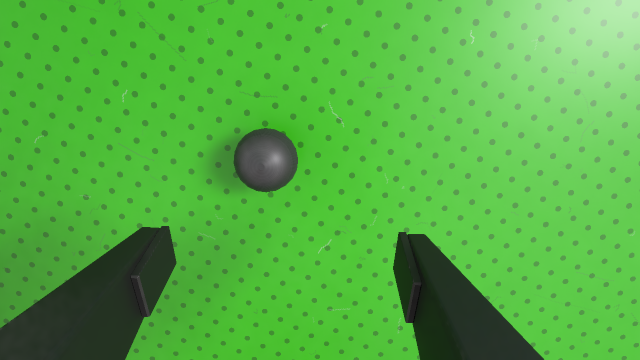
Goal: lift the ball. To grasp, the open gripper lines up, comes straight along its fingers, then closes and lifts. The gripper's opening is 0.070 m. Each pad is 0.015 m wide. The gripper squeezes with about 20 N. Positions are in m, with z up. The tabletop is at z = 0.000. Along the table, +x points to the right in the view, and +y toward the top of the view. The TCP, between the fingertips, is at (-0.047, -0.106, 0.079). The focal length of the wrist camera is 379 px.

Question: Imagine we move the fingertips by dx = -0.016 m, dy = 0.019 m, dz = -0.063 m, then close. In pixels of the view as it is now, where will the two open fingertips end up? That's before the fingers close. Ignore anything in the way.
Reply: (185, 152) and (336, 156)

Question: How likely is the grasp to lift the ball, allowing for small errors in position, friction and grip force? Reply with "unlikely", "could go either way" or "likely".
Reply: likely

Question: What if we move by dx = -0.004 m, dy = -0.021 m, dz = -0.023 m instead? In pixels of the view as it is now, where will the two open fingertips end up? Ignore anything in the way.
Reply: (189, 271) and (370, 275)

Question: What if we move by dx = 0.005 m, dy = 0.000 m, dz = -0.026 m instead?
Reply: (212, 216) and (396, 221)
